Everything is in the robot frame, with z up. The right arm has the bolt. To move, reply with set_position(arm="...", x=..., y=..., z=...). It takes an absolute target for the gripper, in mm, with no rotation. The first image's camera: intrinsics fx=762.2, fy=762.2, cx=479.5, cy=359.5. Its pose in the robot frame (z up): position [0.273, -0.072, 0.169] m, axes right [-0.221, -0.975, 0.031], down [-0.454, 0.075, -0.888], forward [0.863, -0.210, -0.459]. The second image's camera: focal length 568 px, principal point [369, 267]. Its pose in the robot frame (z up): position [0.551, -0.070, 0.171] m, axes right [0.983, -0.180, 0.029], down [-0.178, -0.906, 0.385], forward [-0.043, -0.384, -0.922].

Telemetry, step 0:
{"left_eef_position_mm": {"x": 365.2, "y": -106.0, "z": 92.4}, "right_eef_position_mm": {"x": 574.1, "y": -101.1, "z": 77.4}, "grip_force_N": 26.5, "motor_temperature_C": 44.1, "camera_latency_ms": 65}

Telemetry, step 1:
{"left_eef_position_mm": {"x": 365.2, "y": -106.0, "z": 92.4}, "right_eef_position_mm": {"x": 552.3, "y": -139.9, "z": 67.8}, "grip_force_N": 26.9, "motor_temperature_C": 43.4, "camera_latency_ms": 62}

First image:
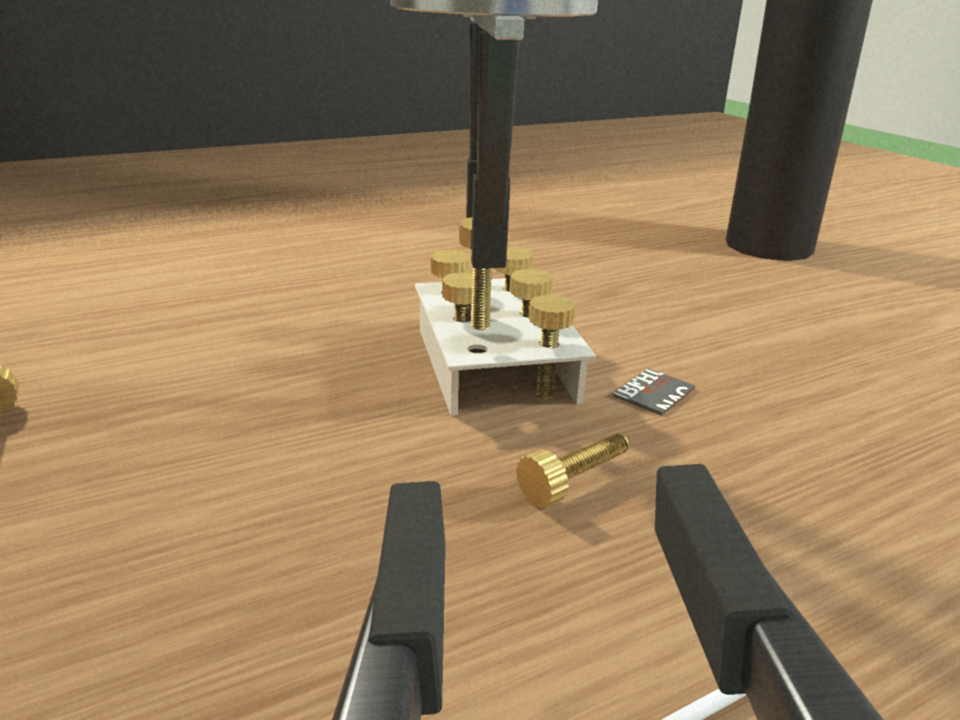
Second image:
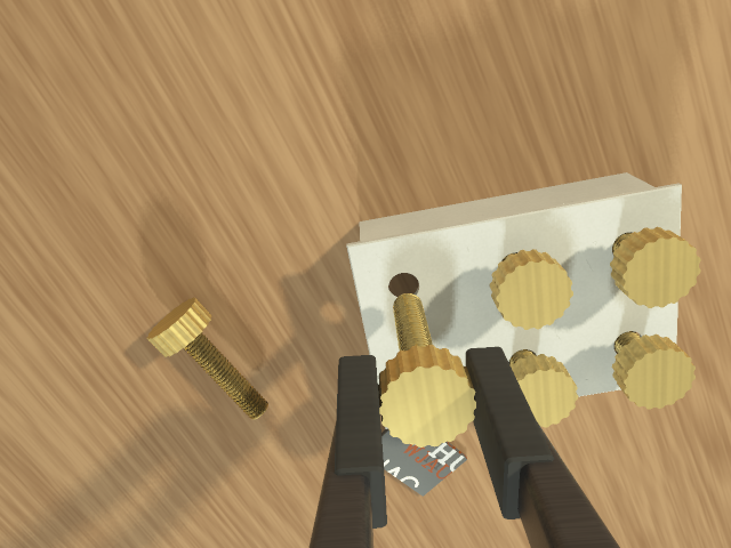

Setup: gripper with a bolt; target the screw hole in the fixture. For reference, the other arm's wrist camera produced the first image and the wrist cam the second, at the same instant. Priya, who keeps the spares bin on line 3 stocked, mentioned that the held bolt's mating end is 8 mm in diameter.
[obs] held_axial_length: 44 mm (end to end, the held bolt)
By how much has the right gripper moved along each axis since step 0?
{"x": -21.8, "y": -38.8, "z": -9.6}

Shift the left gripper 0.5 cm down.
set_position(arm="left", x=365.2, y=-106.0, z=87.4)
